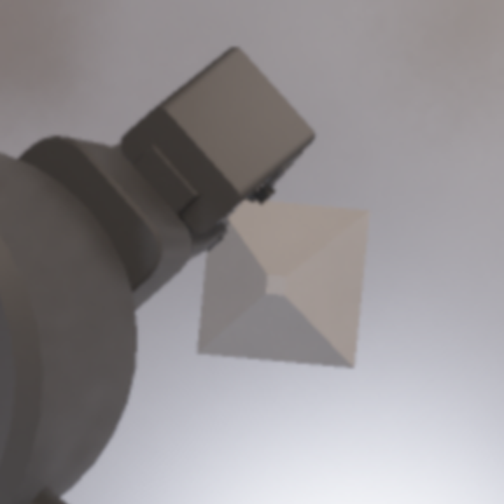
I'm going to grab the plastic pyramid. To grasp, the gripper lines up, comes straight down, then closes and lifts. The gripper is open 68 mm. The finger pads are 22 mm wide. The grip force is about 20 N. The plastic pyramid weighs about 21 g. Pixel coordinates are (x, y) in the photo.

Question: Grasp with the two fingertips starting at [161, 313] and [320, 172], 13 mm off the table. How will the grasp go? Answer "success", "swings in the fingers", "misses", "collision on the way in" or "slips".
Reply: slips
